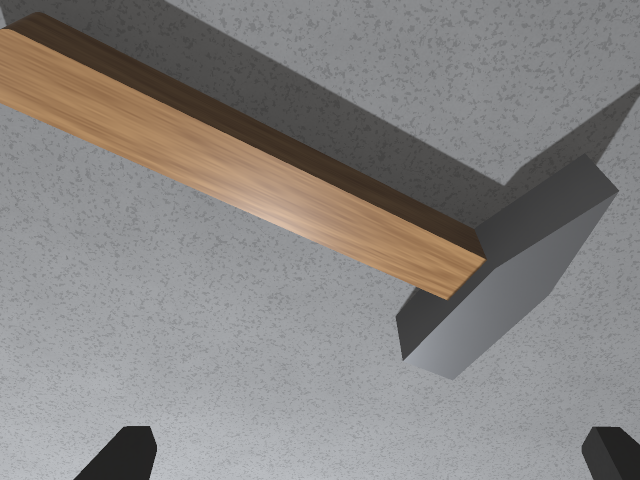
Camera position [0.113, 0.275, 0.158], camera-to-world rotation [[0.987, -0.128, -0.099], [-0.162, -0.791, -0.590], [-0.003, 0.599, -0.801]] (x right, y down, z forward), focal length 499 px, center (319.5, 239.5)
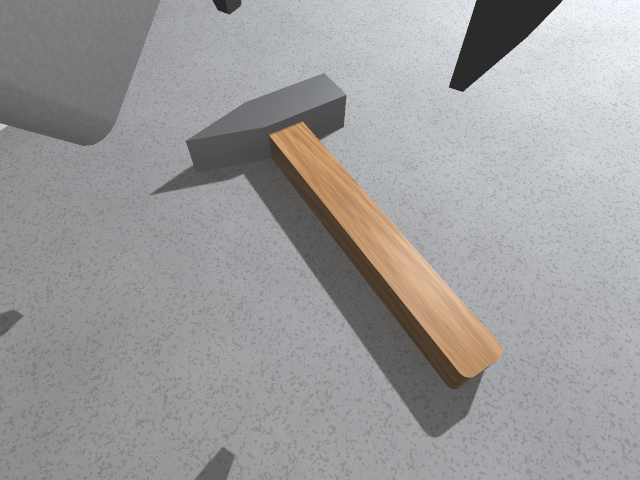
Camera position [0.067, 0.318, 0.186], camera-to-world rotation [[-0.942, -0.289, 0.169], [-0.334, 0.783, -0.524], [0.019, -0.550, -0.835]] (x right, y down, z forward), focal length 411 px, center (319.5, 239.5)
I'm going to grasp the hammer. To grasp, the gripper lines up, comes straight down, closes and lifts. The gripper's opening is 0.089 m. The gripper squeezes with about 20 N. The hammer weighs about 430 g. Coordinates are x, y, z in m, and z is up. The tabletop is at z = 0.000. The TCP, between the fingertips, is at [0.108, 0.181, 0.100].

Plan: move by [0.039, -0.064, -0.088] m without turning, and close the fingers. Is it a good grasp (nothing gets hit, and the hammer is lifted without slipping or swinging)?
No
